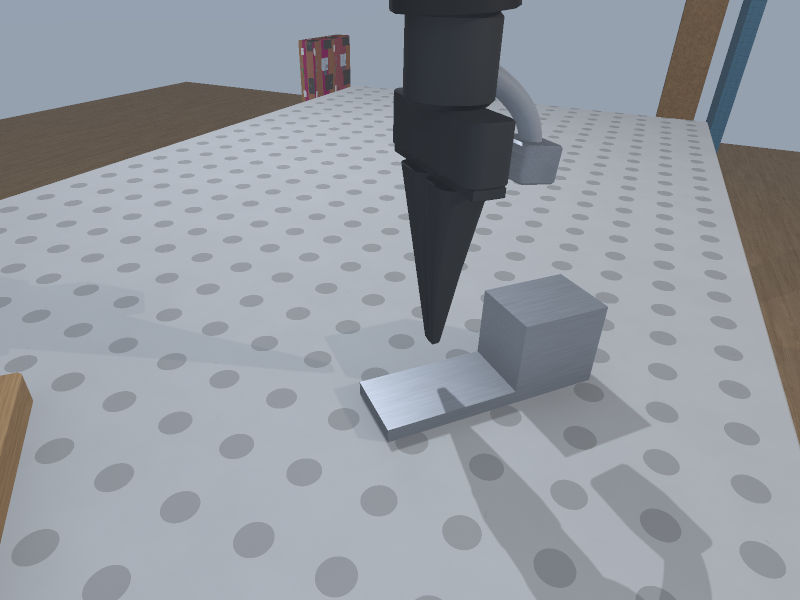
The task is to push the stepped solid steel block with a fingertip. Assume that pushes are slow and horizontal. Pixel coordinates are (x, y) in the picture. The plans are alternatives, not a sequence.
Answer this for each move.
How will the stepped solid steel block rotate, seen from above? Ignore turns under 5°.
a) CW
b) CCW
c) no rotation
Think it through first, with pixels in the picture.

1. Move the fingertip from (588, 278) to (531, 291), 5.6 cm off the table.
Center of mass: (519, 346)
Looking along the push, its line passes 2.2 cm right of the center of mass.
Pushing on the right turns it counterclockwise.
Answer: b

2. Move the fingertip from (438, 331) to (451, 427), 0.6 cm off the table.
Center of mass: (519, 346)
Looking along the push, its line passes 5.4 cm right of the center of mass.
Pushing on the right turns it counterclockwise.
Answer: b

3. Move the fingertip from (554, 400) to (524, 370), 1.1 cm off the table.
Center of mass: (519, 346)
Looking along the push, its line passes 0.1 cm right of the center of mass.
That leaves almost no lever to turn it.
Answer: c

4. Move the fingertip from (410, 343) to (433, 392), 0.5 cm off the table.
Center of mass: (519, 346)
Looking along the push, its line passes 6.6 cm right of the center of mass.
Pushing on the right turns it counterclockwise.
Answer: b

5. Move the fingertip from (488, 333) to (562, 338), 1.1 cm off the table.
Center of mass: (519, 346)
Looking along the push, its line passes 3.6 cm left of the center of mass.
Pushing on the left turns it clockwise.
Answer: a

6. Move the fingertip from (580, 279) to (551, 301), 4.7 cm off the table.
Center of mass: (519, 346)
Looking along the push, its line passes 0.1 cm left of the center of mass.
That leaves almost no lever to turn it.
Answer: c

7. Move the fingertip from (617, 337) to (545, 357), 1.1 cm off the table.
Center of mass: (519, 346)
Looking along the push, its line passes 0.3 cm left of the center of mass.
That leaves almost no lever to turn it.
Answer: c

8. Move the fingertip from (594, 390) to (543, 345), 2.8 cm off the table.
Center of mass: (519, 346)
Looking along the push, its line passes 1.5 cm right of the center of mass.
Pushing on the right turns it counterclockwise.
Answer: b
